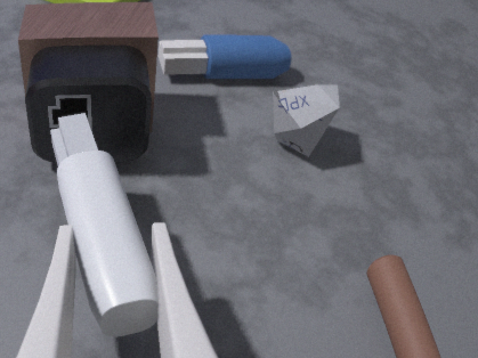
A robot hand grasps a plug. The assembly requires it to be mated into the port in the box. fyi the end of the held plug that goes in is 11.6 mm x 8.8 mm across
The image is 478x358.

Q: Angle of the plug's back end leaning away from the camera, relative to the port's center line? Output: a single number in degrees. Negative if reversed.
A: -2
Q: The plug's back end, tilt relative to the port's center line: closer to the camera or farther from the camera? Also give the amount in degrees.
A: 2° closer
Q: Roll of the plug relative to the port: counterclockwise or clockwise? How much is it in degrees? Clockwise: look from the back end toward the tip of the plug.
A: 1° counterclockwise
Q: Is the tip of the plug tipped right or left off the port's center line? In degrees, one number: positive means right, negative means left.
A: -13
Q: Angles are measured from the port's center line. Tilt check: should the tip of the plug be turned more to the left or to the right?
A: right
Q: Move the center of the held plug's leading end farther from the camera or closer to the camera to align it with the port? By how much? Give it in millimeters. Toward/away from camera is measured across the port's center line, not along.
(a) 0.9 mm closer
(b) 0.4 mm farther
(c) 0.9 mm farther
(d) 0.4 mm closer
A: c
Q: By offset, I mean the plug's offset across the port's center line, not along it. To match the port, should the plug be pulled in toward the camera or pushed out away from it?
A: Pushed out
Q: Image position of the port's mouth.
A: x=74, y=116
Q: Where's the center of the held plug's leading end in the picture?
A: x=73, y=132
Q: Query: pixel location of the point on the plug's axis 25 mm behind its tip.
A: x=95, y=204
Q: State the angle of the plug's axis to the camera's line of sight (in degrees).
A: 41
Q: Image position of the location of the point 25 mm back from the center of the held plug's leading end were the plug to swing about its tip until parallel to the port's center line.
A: x=69, y=208
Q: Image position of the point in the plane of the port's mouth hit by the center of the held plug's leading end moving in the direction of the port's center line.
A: x=74, y=113
